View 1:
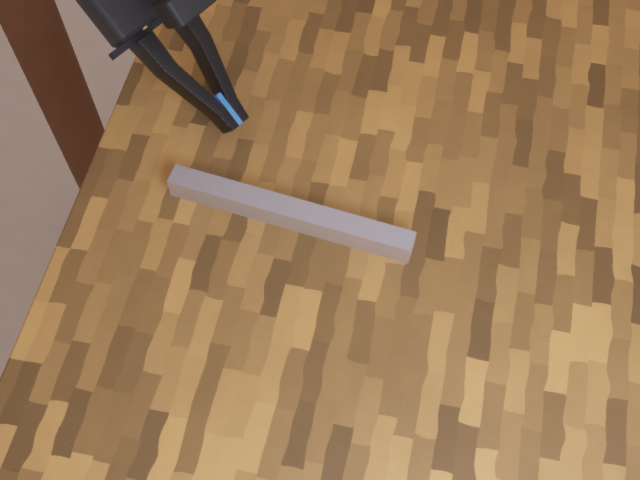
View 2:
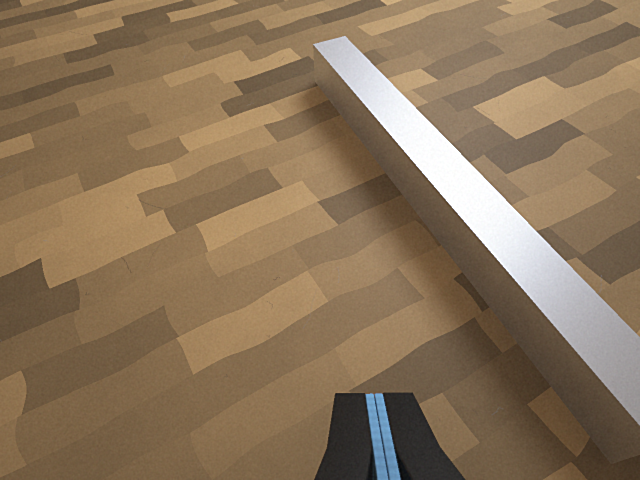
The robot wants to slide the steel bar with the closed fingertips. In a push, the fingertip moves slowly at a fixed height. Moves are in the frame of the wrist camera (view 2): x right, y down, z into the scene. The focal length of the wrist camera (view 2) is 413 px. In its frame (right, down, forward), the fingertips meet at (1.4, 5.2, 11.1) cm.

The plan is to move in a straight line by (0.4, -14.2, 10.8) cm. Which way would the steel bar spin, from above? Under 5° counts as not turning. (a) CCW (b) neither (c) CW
c
